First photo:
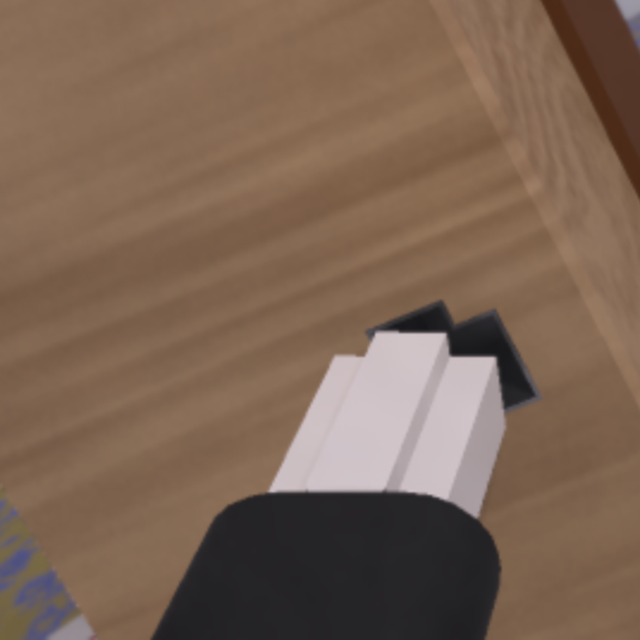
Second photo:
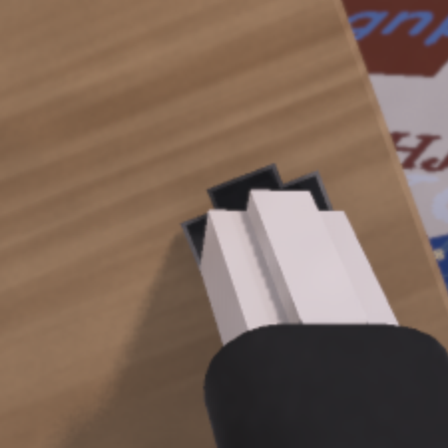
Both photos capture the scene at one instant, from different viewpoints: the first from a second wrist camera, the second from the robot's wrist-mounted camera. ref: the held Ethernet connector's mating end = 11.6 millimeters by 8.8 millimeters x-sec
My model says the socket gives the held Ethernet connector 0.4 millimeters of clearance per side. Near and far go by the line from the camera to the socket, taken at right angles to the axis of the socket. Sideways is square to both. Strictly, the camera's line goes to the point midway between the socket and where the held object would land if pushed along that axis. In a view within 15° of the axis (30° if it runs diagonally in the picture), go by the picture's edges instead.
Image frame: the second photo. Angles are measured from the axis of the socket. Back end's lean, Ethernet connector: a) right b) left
b
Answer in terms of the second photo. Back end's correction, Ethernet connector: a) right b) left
a
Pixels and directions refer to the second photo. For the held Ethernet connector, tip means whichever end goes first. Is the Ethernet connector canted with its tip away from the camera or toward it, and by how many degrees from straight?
Tip toward the camera, 11°
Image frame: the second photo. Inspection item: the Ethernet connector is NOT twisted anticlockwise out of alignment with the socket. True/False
True
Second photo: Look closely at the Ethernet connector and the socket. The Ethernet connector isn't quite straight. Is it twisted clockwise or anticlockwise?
clockwise
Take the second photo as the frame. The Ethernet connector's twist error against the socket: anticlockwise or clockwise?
The twist error is clockwise.
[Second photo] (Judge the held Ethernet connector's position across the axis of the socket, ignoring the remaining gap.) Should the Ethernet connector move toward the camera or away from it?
away
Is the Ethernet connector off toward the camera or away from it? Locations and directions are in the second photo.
toward
